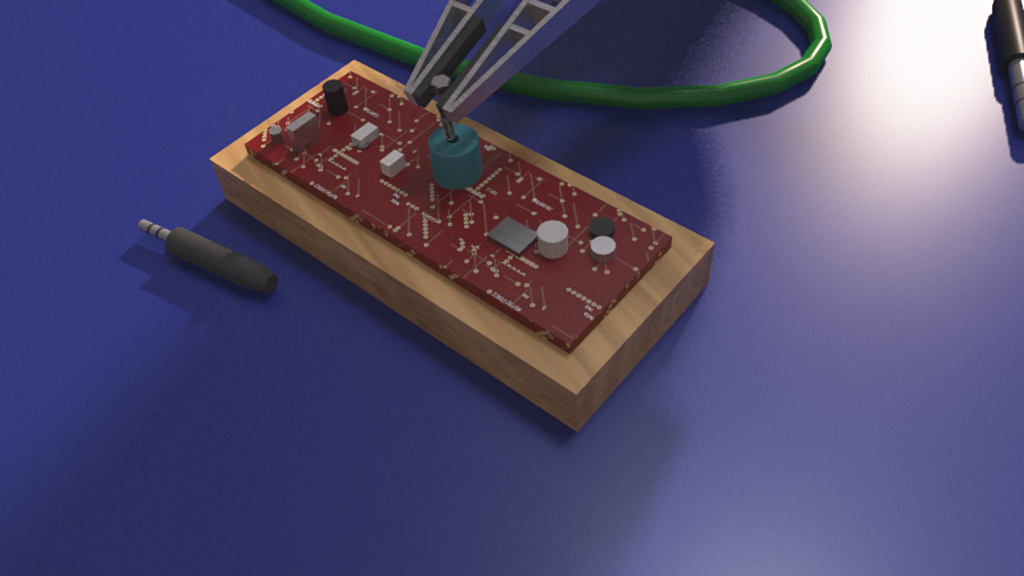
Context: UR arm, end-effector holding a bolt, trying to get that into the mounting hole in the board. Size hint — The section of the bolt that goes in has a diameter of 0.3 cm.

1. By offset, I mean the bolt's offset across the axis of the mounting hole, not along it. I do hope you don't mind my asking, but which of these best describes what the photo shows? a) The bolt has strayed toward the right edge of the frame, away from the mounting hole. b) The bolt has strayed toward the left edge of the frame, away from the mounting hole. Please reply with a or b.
b

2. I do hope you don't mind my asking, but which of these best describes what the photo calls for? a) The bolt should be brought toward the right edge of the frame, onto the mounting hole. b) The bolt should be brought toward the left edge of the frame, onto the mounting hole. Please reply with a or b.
a
